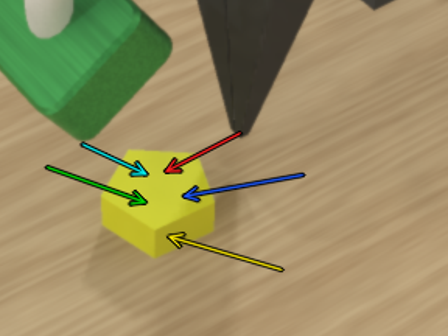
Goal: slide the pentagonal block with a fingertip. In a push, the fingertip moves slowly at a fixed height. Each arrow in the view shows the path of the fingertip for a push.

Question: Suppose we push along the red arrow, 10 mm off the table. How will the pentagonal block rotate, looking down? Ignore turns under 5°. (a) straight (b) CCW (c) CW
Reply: b
